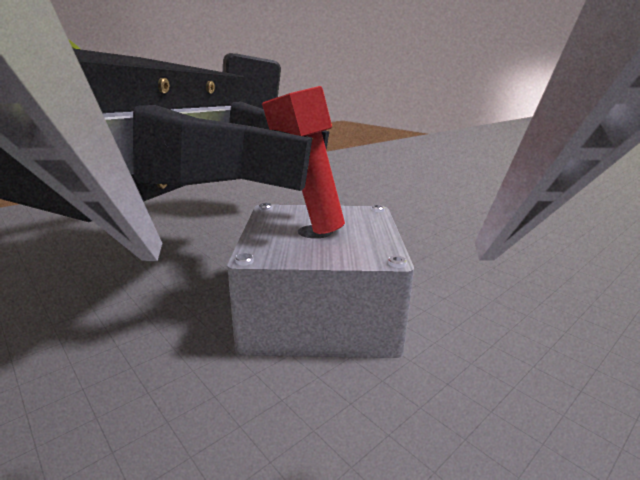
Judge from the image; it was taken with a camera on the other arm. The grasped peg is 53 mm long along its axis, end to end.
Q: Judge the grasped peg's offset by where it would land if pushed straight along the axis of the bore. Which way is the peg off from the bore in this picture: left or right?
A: right
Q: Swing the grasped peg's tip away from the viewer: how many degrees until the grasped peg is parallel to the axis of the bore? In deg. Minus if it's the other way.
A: +7.7
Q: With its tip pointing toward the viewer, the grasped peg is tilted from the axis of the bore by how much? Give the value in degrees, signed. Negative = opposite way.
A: +7.7
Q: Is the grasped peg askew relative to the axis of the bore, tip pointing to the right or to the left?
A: right
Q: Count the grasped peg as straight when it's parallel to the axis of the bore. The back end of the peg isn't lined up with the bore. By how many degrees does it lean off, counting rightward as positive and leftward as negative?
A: -16.0°
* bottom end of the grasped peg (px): (329, 228)
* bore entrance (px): (315, 231)
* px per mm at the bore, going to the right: 2.4
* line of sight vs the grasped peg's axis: 75.8°
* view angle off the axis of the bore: 67.3°
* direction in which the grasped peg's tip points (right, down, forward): [0.26, 0.93, 0.27]
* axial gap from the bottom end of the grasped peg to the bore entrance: 2 mm
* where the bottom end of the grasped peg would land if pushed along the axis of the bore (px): (329, 232)
